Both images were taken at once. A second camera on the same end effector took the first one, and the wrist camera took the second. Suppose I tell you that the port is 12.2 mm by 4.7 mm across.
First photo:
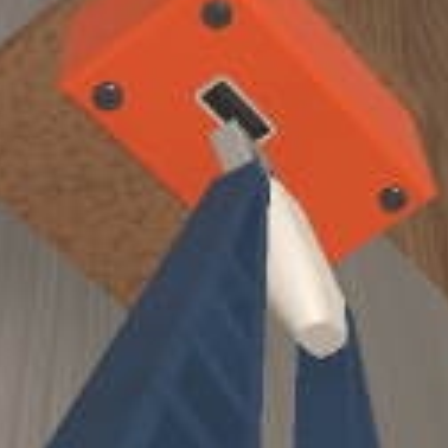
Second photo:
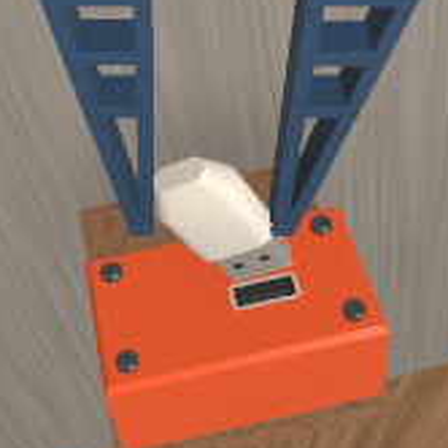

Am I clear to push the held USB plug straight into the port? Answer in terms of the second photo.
No. Swing the held USB plug's tail end 21.9 deg to the right and 7.0 deg further from the camera, pivoting on its tip. Turn it 10.0 deg anticlockwise, as seen from its tail end. Then push it straight in.
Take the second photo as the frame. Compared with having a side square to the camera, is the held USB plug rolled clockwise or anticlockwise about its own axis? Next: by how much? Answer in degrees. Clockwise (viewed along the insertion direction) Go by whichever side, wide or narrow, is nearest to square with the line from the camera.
clockwise, 31.1 deg
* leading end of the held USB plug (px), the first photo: [238, 144]
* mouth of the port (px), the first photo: [235, 113]
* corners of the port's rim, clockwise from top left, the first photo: [198, 96], [222, 79], [272, 129], [248, 146]
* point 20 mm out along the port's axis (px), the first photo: [241, 188]
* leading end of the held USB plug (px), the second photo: [262, 264]
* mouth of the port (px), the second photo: [264, 291]
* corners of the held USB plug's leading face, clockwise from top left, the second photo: [233, 263], [290, 245], [293, 266], [235, 283]
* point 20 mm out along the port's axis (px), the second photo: [260, 228]
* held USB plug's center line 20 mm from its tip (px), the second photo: [216, 215]
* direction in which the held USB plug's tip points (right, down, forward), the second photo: [0.49, 0.48, 0.73]
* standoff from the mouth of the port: 0.9 cm
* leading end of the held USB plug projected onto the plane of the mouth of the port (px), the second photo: [264, 291]
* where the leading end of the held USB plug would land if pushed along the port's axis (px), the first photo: [236, 113]
